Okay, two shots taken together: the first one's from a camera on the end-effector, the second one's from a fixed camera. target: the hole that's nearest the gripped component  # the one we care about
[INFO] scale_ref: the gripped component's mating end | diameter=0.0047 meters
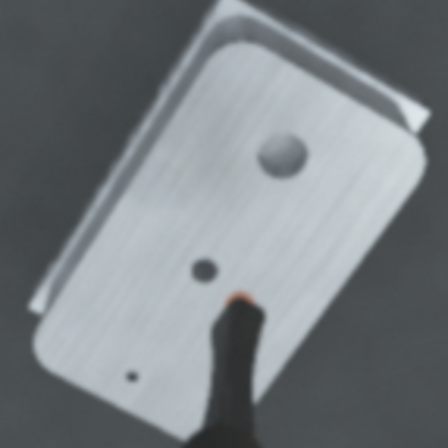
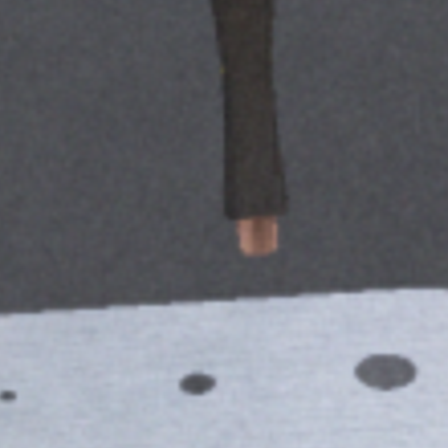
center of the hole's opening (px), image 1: (204, 271)
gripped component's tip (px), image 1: (240, 303)
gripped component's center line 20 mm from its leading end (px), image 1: (231, 379)
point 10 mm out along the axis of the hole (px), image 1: (204, 300)
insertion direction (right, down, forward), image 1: [0.03, -0.33, 0.94]
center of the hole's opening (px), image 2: (197, 383)
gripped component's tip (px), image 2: (258, 246)
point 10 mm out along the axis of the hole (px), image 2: (195, 320)
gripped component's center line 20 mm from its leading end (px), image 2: (249, 102)
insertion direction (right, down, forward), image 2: [0.02, 0.77, 0.63]
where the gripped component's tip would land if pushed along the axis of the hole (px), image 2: (261, 386)
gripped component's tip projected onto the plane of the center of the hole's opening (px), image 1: (237, 238)
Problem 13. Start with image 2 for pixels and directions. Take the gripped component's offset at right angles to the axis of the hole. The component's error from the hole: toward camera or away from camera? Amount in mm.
Toward camera, 1 mm.
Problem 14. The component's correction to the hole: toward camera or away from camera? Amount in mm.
Away from camera, 1 mm.
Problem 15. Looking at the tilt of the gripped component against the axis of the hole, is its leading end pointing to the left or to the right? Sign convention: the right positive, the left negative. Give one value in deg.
2
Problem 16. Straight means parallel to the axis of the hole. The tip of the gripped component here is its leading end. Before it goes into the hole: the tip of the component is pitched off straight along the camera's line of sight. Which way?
Toward the lens
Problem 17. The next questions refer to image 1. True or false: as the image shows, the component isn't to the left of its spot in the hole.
True
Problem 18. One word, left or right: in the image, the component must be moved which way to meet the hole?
left
